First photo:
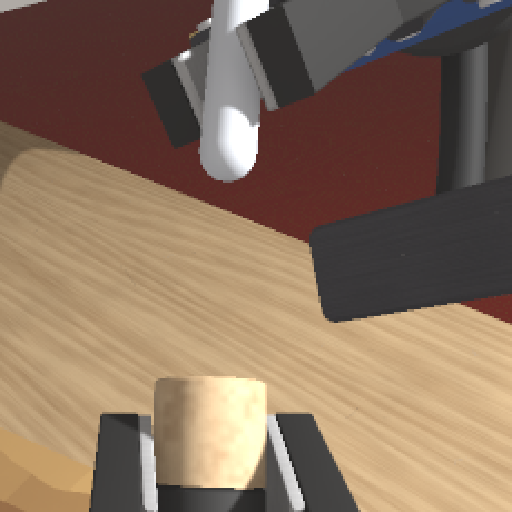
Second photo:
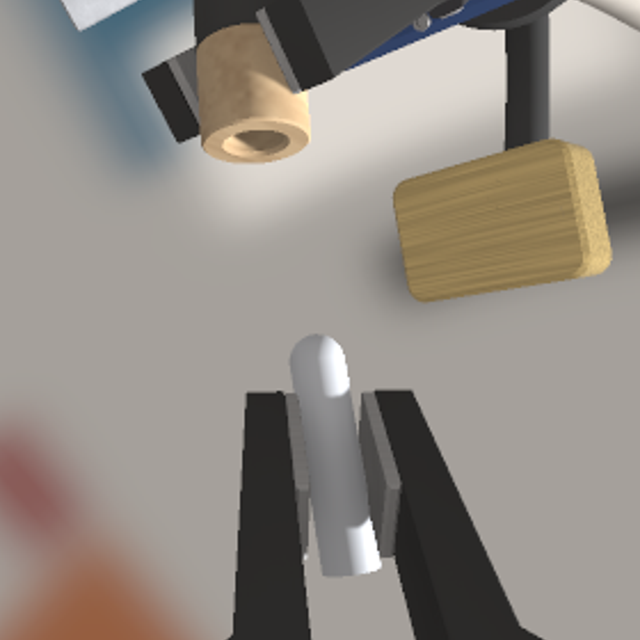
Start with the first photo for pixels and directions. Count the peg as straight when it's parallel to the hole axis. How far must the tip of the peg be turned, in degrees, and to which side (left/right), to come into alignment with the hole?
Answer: 4.3 degrees, right

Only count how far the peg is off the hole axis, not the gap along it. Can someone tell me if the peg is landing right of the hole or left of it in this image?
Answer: It's landing right of it.

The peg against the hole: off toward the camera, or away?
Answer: toward the camera

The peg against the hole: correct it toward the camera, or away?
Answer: away
